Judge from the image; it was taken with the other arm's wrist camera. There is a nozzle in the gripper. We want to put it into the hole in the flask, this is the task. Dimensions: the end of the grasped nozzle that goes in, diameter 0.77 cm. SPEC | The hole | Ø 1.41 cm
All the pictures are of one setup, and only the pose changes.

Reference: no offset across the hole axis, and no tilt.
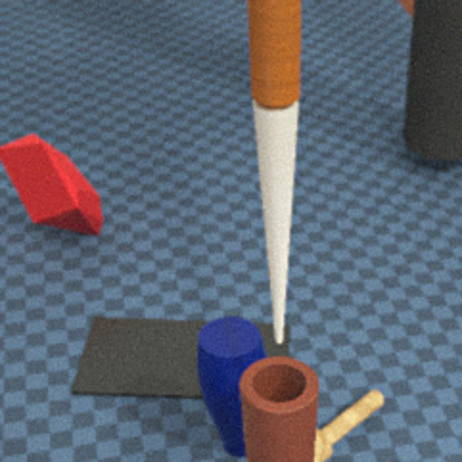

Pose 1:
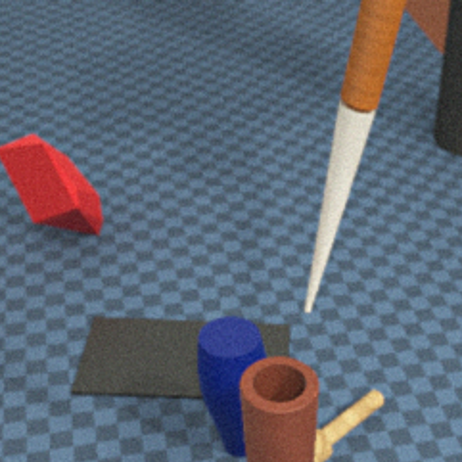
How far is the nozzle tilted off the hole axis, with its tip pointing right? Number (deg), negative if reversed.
-11.0

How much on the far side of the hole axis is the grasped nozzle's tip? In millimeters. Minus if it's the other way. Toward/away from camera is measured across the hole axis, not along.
+25.2

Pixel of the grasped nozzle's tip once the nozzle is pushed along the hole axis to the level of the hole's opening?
(306, 320)
